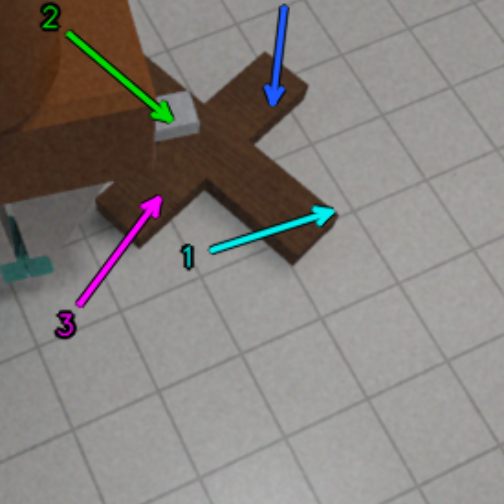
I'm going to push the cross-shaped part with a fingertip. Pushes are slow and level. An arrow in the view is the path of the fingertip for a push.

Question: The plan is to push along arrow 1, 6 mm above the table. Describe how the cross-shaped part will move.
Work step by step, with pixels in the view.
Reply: The push goes from (212, 250) to (331, 211).
In the view, it goes mostly right.
The center of mass is at (204, 146).
The push's line passes below the center of mass.
Pushing right, below the center of mass, turns it counterclockwise.
Answer: It slides, and turns counterclockwise by about 25° (seen from above).
